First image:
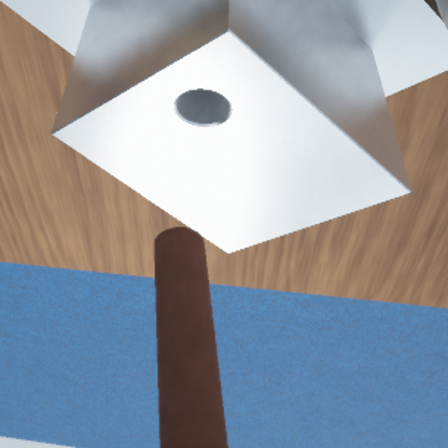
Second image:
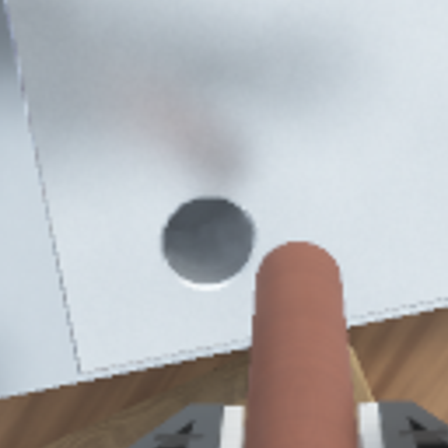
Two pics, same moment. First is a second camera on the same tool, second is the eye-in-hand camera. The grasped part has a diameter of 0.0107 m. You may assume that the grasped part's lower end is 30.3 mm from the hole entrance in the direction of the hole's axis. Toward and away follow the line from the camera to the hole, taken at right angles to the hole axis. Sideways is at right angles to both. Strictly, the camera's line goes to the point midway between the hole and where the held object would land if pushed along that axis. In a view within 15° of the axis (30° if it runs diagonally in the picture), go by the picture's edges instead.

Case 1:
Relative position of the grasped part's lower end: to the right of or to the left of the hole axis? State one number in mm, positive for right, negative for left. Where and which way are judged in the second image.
7.9
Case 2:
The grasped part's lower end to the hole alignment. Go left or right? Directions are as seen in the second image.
left
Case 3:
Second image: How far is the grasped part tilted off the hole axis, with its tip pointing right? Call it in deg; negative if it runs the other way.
11
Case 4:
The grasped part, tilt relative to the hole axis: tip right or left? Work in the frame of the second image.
right
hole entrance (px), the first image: [202, 108]
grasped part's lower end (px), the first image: [179, 243]
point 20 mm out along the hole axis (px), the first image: [198, 182]
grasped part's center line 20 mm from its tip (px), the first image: [186, 345]
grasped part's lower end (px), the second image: [298, 281]
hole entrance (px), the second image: [208, 242]
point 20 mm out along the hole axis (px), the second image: [230, 287]
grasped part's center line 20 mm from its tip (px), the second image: [299, 347]
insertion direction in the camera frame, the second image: [-0.20, -0.28, 0.94]
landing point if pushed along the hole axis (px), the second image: [255, 215]
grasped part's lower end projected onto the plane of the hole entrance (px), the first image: [188, 125]
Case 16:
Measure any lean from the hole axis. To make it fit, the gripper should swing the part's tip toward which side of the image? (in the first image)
Right
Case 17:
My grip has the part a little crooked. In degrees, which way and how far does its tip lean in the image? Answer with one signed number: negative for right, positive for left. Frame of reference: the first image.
8°
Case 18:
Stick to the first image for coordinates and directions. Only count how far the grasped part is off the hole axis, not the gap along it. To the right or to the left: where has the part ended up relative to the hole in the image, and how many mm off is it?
To the left, 3.3 mm
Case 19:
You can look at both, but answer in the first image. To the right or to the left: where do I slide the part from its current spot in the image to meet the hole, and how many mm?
To the right, 3.3 mm
